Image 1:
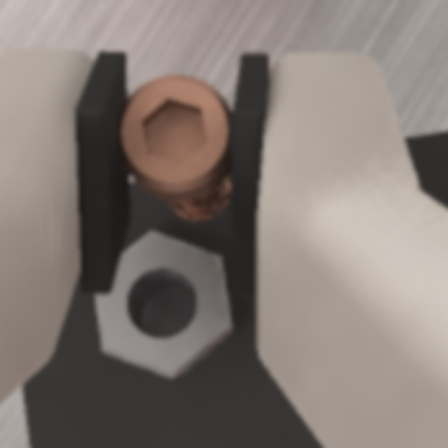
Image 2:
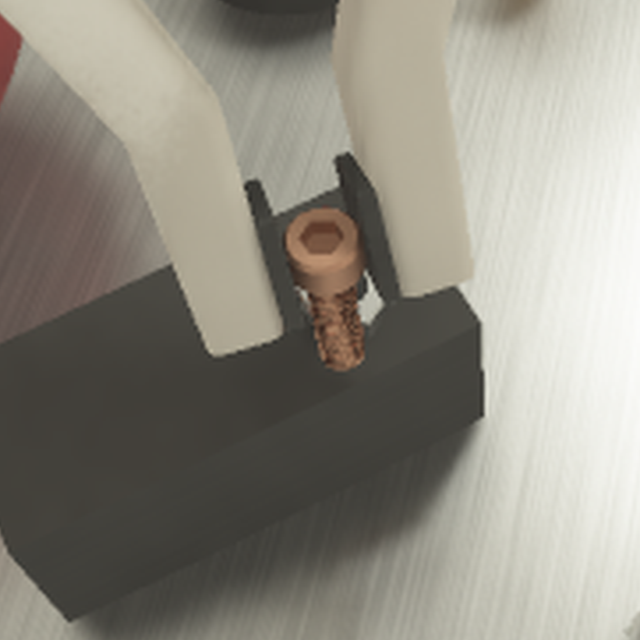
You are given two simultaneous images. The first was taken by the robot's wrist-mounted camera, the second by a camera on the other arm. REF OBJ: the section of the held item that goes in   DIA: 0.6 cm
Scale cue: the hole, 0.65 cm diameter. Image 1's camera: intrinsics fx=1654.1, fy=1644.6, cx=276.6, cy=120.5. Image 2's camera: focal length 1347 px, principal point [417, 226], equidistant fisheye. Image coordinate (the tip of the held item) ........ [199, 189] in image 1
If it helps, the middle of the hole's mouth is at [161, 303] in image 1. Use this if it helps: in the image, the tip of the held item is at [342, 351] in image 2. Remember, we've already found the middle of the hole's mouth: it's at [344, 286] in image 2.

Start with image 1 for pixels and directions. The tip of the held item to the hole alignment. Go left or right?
left
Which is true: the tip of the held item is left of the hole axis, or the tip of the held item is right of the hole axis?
right
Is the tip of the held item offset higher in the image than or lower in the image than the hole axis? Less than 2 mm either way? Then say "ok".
higher
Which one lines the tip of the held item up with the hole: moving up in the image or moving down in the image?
down
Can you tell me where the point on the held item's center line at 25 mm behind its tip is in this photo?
[175, 133]
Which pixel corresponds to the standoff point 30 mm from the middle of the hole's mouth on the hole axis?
[127, 259]
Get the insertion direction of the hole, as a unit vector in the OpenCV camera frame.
[0.02, 0.22, 0.98]
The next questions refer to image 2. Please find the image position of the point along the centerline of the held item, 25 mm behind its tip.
[322, 241]
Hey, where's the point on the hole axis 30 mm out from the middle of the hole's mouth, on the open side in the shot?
[318, 147]
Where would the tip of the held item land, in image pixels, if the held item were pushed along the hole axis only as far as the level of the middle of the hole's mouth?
[343, 356]
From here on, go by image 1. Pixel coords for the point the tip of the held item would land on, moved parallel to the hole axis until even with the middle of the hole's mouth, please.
[199, 192]
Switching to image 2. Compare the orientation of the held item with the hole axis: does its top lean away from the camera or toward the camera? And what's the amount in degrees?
0°
